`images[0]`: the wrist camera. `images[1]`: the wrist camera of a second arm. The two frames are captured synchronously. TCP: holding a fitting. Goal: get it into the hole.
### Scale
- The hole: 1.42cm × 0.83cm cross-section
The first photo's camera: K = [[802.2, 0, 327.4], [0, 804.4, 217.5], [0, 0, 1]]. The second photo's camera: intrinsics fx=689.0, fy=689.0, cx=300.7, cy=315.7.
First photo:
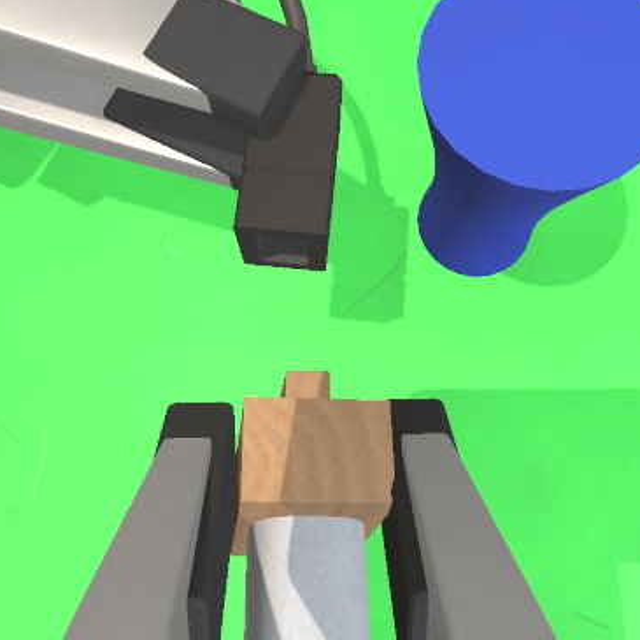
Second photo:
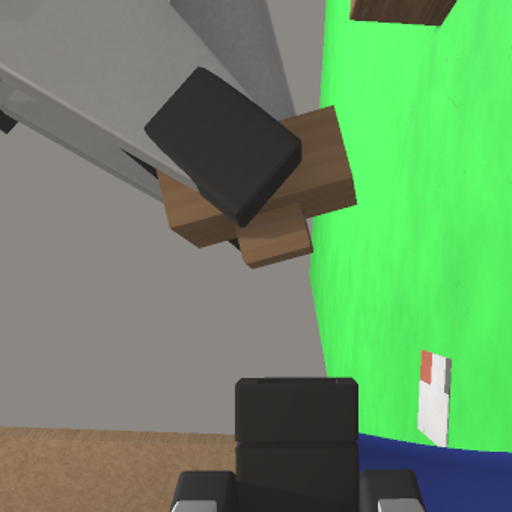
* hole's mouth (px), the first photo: [282, 250]
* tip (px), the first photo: [303, 385]
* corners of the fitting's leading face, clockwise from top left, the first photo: [286, 369], [328, 370], [318, 399], [279, 398]
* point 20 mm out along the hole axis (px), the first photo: [267, 371]
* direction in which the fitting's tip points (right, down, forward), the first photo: [-0.02, -0.84, 0.55]
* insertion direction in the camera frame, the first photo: [0.10, -0.94, 0.34]
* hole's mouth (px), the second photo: [296, 381]
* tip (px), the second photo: [279, 258]
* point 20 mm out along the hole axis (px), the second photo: [295, 266]
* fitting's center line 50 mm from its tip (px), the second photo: [217, 9]
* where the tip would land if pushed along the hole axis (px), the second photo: [280, 378]
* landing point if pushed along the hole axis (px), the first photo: [317, 248]
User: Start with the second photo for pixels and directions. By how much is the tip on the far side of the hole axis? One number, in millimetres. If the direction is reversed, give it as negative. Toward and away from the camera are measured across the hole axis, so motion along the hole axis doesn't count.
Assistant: 5.9
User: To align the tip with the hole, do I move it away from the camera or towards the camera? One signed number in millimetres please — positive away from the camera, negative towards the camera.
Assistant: -5.9
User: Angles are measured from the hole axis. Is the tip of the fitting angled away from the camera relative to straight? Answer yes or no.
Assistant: no
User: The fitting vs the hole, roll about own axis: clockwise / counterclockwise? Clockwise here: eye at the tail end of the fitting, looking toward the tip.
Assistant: clockwise
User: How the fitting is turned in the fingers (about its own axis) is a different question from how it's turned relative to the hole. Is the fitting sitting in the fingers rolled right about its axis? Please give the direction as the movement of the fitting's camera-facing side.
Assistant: no
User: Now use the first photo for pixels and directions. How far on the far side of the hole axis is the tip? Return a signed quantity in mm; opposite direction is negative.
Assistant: -3.2
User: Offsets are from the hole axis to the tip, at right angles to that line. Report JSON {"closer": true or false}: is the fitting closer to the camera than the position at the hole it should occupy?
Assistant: {"closer": true}
